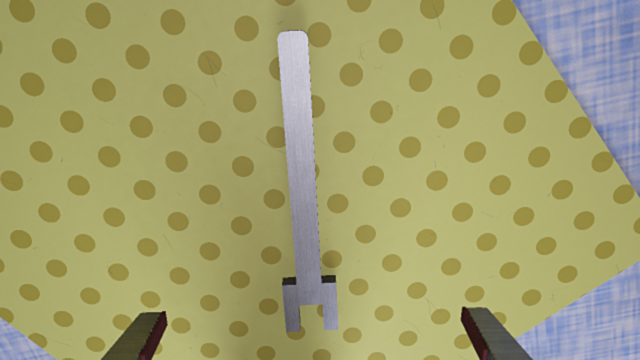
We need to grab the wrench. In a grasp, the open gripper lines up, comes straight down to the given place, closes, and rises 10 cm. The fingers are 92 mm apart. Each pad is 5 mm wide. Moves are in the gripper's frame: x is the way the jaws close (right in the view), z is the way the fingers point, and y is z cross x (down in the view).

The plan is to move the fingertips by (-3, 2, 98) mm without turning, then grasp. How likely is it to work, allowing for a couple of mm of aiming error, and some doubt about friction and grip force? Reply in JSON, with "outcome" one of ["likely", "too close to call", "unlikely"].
{"outcome": "too close to call"}
